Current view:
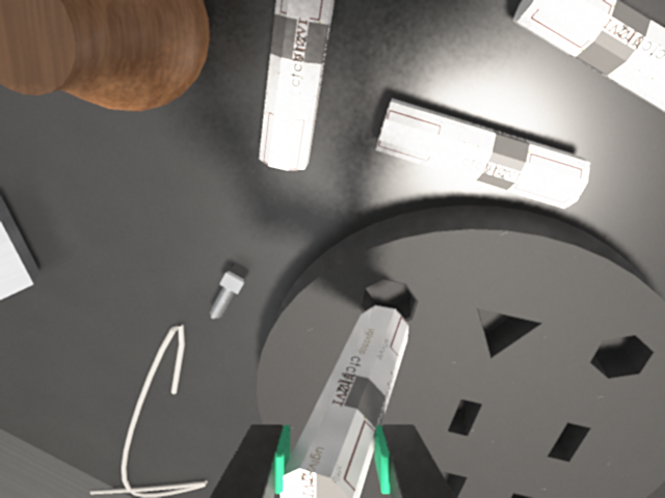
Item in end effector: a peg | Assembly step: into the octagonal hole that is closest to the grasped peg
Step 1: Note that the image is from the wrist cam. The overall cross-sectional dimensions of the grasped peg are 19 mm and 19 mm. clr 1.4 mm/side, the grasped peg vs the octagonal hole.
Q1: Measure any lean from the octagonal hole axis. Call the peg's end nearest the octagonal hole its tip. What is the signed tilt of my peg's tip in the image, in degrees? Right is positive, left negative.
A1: 10°

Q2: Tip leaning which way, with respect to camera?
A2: Away from the camera.

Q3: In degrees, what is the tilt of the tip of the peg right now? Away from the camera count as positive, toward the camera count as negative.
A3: +2°

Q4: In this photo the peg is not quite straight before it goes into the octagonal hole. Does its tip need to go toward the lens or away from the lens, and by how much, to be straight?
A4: Toward the lens, 2°

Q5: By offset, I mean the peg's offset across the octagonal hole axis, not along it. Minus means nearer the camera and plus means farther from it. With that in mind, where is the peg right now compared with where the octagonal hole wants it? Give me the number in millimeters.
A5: -1.0 mm

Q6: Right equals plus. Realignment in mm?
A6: 1.1 mm

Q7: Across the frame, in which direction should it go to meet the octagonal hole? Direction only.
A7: right
